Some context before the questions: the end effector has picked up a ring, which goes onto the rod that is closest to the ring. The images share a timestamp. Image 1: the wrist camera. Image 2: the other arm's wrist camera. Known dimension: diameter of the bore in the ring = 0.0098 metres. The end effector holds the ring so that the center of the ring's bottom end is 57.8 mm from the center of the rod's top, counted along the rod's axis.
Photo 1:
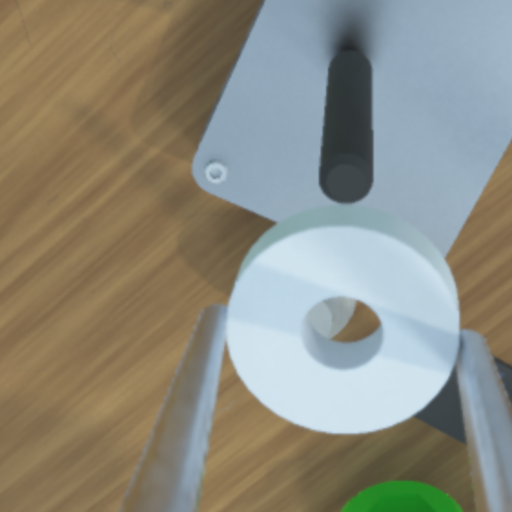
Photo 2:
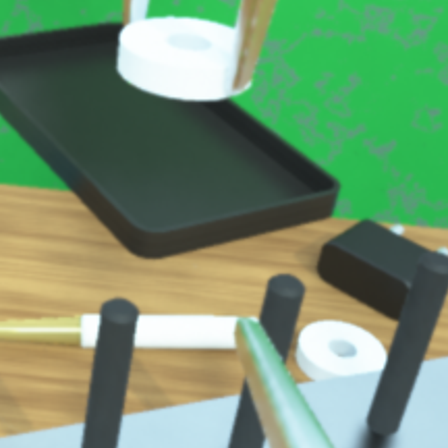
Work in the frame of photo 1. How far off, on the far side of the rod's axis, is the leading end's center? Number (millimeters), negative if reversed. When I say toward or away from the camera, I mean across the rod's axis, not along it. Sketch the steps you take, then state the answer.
Photo 1: leading end at x=345, y=307, rod at x=345, y=182
Photo 2: leading end at x=184, y=72, rod at x=120, y=306
Let g be the gap along the axis, d the offset away from photo 1's camera, and s the offset to the right in photo 1
s ≈ 0.6 mm
In photo 1 it looks 15.3 mm out along the axis: 0.39 g + 0.92 d = 15.3
In photo 2 it looks 49.6 mm out along the axis: 0.8 g - 0.47 d - 0.38 s = 49.6
Solving: g = 57.7 mm, d = -7.8 mm
Answer: -7.8
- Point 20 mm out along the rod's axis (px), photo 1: x=343, y=234
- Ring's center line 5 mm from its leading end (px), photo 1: x=342, y=326
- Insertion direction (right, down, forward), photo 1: [0.02, -0.41, 0.91]
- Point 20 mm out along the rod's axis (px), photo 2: x=131, y=234
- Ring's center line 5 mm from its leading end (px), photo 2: x=187, y=49
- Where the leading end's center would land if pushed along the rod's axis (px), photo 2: x=146, y=294
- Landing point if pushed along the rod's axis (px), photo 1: x=351, y=136
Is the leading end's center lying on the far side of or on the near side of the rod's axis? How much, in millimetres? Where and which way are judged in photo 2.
Far side, 6.0 mm
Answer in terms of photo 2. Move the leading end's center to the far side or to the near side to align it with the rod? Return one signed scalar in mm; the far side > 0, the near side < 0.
-6.0
